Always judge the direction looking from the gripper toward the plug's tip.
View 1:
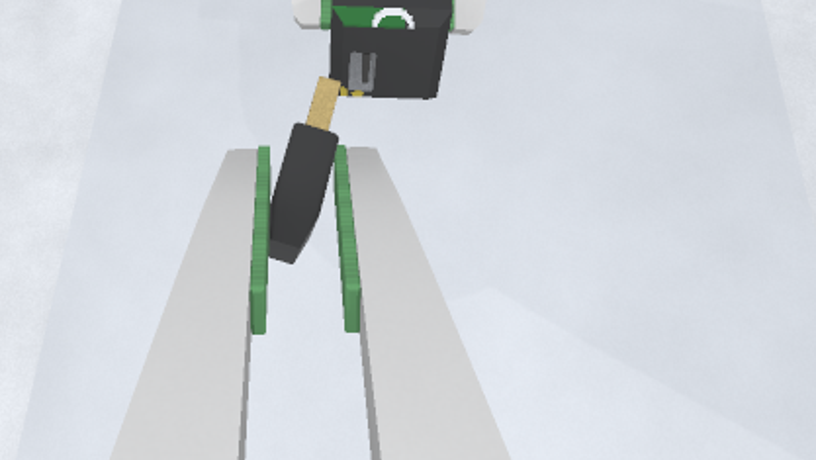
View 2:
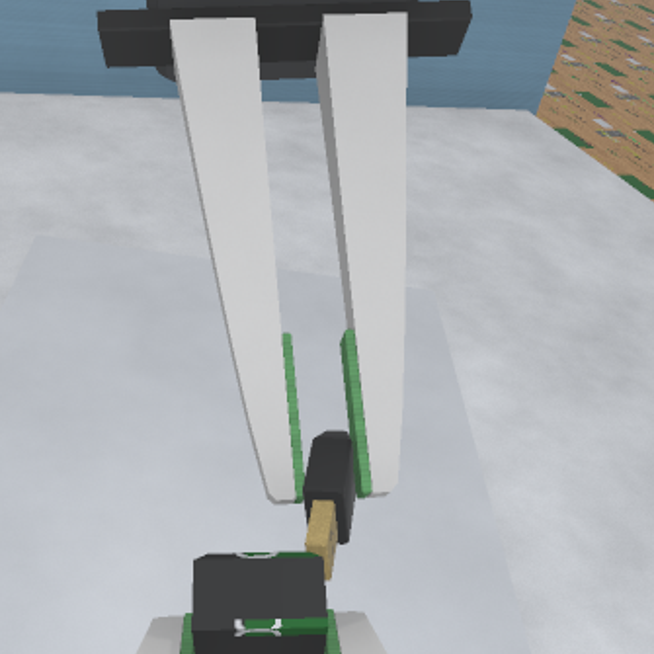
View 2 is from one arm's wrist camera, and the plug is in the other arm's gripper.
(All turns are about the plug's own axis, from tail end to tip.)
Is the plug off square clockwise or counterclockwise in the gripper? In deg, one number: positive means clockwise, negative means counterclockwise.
6.8
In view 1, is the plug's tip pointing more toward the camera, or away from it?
Away
